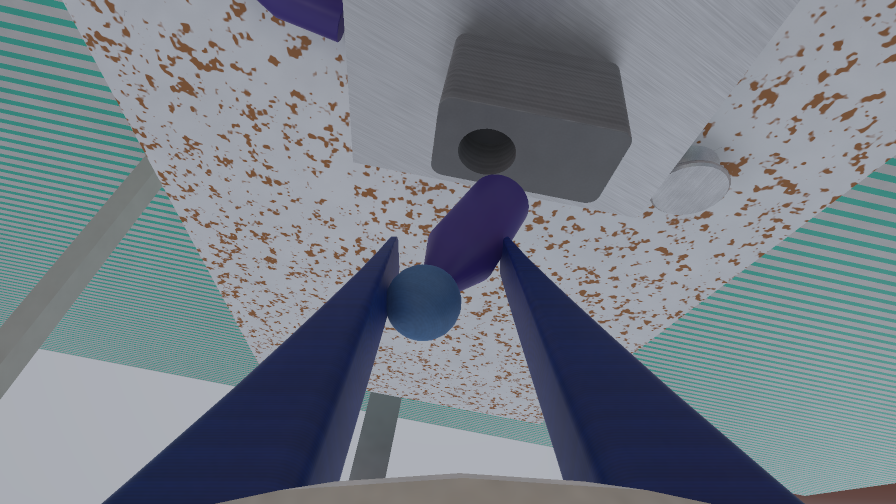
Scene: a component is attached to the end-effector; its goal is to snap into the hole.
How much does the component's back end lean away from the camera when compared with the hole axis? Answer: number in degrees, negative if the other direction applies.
-16

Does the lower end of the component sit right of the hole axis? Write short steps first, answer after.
Leading end at [499, 202], hole at [486, 152]
Gap along the axis ≈ 27.9 mm
Pushed straight in, it lands at [503, 154]
Its miss has a component of 17.2 px right
Scale that way ≈ 2.39 px/mm
Offset = 17.2 / 2.39 = 7.2 mm
=> yes

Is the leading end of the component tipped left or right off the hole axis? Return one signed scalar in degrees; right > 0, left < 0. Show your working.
Leading end at [499, 202]
50 mm back along its center line: [441, 278]
If it were straight, that would be at [488, 318]
The difference has a component of 49.8 px left
At about 3.29 px/mm, that's 49.8 / 3.29 = 15.1 mm
Its back end leans asin(15.1 / 50) = 18° that way, so its leading end points right
=> 18

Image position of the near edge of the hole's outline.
[489, 128]

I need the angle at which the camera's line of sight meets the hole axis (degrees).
40

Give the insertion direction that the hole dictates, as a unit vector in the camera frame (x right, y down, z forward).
[0.14, -0.79, 0.59]

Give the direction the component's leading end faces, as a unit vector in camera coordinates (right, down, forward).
[0.43, -0.53, 0.73]

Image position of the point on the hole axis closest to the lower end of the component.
[480, 200]
